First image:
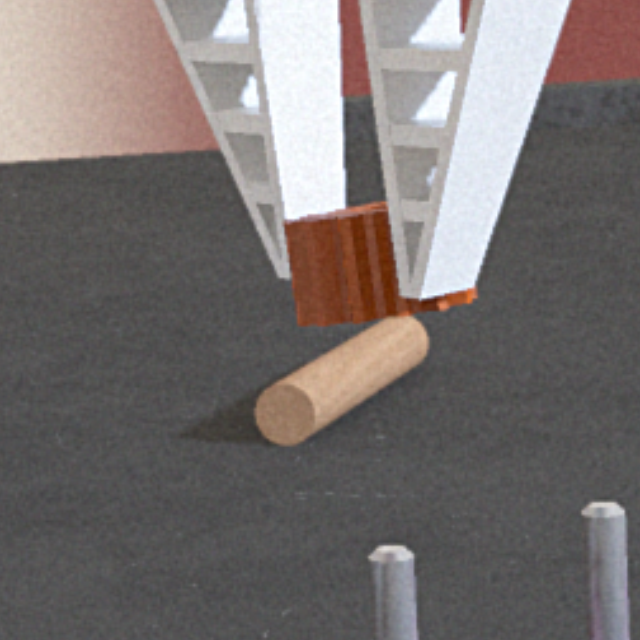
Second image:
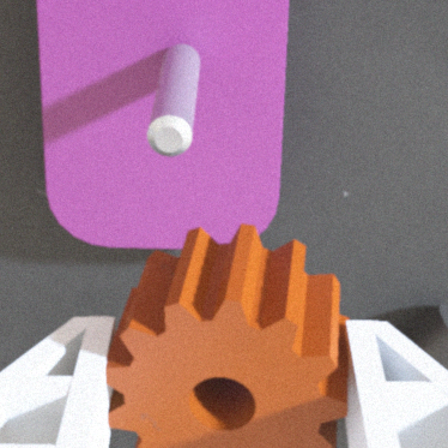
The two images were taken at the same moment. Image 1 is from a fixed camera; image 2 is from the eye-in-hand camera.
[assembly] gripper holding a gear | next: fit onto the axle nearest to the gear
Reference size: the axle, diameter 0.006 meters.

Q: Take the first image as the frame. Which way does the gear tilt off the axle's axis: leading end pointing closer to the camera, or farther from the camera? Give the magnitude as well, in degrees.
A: 3.9 deg closer
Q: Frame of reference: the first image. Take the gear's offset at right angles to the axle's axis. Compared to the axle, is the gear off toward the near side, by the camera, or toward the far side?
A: Toward the near side, 10.9 mm.
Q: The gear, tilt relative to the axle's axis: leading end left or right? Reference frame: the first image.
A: right
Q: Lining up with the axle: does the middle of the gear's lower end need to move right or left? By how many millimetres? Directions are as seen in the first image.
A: 0.9 mm left
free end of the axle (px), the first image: (390, 548)
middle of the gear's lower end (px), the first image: (386, 311)
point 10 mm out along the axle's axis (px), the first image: (387, 475)
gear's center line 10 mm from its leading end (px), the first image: (375, 234)
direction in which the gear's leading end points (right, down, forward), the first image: [0.16, 0.98, 0.12]
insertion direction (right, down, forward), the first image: [0.07, 0.98, 0.20]
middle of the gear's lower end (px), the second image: (238, 319)
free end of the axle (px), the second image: (168, 139)
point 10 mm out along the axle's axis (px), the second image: (163, 171)
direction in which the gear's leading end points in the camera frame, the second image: [0.11, -0.41, 0.90]
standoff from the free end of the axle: 33.9 mm
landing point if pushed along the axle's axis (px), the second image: (238, 178)
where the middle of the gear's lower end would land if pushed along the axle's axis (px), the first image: (398, 567)
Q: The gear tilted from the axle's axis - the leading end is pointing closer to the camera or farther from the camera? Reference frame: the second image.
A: closer
